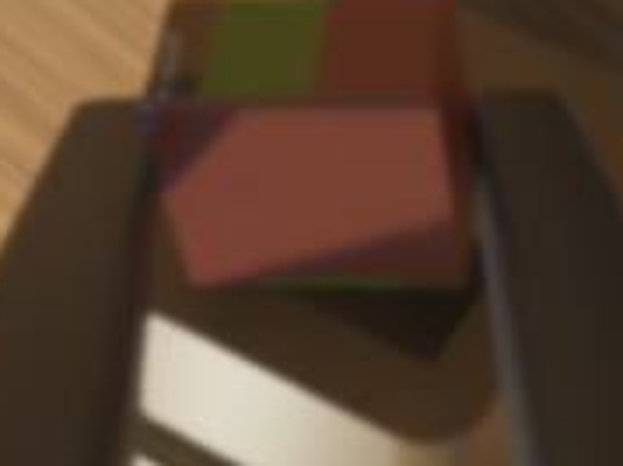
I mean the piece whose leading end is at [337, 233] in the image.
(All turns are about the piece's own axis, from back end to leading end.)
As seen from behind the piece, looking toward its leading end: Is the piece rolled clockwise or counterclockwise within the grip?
clockwise

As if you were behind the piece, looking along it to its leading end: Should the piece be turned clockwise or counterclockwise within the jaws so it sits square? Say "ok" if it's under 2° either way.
counterclockwise
